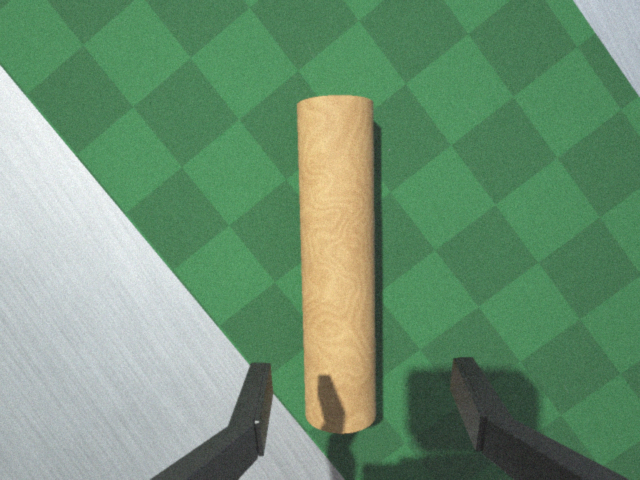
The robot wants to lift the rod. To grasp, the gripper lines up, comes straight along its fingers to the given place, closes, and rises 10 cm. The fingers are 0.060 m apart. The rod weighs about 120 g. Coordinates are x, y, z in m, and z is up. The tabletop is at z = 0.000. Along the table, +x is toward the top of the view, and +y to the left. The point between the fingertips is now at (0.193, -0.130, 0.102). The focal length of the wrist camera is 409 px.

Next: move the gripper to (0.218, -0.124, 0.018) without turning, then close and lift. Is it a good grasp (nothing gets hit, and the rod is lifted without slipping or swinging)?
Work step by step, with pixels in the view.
Open fingertips: (280, 263) and (392, 260)
Their height above the table: 0.018 m
Way in: clear.
The fingers overlap it by 0.023 m from their tips.
Width at the pads: 0.038 m
Once gripped, the pads press on it head-on.
Weight: about 120 g
Center of mass: (337, 265)
The pads can hold that.
Answer: Yes
